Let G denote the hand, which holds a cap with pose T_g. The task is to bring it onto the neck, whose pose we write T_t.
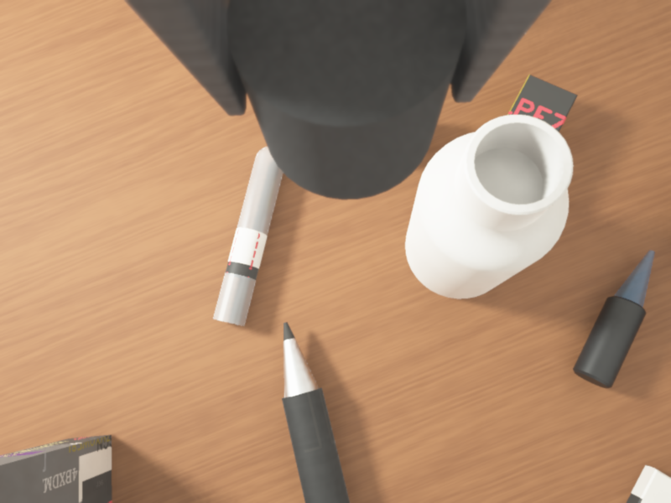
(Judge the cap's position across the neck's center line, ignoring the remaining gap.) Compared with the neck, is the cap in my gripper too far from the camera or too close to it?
It's too close to the camera.
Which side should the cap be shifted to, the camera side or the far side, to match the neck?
The far side, 17 mm.
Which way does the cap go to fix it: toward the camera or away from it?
Away from the camera, 17 mm.
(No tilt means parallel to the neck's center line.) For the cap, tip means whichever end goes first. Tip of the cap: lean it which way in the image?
Right
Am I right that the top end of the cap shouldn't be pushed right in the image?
Yes
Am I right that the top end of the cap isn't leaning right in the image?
No
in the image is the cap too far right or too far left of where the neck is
too far left
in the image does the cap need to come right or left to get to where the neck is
right
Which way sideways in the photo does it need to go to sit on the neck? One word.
right
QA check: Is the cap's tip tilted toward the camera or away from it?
The tip is tilted 1.9° toward the camera.
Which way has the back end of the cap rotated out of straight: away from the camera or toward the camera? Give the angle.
Away from the camera, 1.9°
